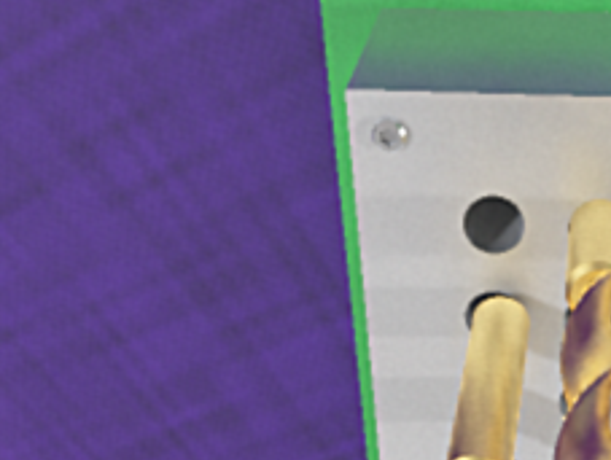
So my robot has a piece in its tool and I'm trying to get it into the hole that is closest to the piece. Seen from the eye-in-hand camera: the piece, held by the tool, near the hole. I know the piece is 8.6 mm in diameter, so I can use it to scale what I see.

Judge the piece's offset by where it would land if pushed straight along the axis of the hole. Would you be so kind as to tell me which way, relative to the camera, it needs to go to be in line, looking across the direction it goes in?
Away from the camera

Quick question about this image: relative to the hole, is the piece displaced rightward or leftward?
It's displaced rightward.

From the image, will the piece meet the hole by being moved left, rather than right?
Yes
